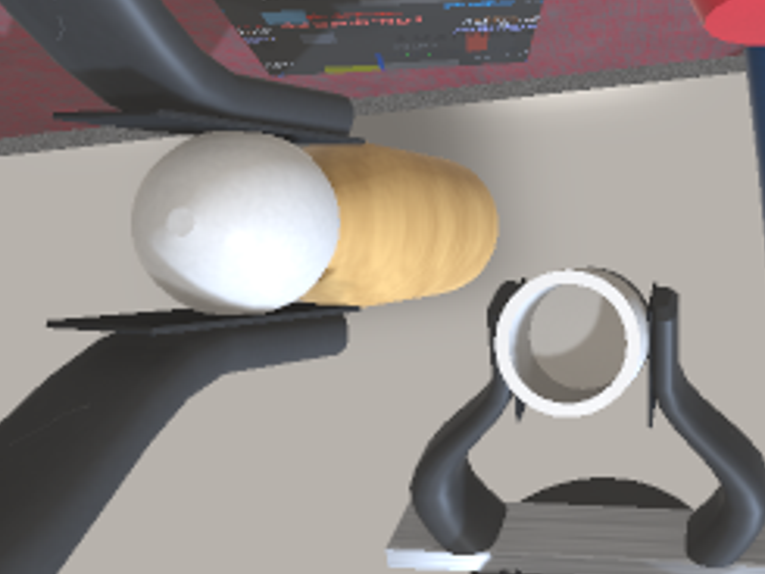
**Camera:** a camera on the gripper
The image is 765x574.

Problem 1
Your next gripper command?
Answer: Tilt the held figure's tail end 3° to the right, pivoting on its leading end. Shift the held figure 16 mm to the right and 21 mm toward the bottom of the picture. Then slide it straight in.
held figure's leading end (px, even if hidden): [432, 225]
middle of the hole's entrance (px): [567, 343]
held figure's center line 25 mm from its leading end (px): [360, 224]
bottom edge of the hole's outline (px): [567, 403]
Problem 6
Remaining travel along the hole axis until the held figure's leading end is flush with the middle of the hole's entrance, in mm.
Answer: Unclear when looking along the axis: roughly 13 to 32 mm. A look from the side would help.
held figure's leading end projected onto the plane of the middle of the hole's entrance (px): [480, 228]
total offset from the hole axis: 27 mm
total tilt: 3°
